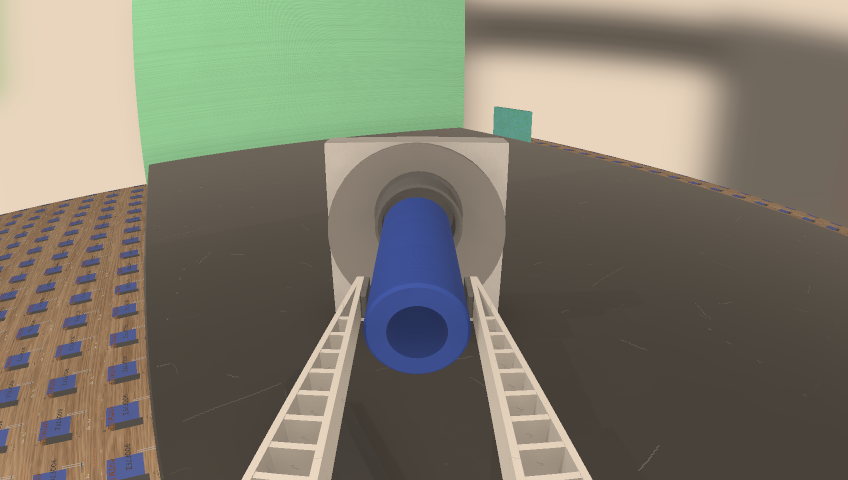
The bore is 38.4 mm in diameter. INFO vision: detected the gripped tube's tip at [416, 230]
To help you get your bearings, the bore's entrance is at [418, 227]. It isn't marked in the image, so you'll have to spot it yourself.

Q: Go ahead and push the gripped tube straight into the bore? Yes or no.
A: Yes. It's lined up and straight, so push it straight in.

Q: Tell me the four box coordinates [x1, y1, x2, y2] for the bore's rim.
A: [381, 191, 455, 261]

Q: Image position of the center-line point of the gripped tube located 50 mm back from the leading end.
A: [416, 270]

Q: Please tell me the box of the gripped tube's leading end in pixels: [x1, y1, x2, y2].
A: [382, 197, 450, 261]

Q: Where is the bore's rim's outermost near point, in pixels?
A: [418, 191]

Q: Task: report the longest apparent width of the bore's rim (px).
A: 74 px

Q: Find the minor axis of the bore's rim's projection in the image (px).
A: 70 px

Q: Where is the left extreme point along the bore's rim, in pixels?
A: [381, 227]

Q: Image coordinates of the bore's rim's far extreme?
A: [419, 261]

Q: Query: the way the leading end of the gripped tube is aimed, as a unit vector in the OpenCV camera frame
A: [0.00, -0.36, 0.93]

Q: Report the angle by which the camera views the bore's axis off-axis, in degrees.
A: 20°

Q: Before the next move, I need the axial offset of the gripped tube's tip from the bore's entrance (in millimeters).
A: 2.2 mm

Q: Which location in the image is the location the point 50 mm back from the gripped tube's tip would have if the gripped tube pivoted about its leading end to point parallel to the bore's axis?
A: [416, 271]

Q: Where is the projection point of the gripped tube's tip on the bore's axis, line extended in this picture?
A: [418, 228]

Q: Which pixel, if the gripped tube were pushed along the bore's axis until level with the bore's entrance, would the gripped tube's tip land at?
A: [416, 228]
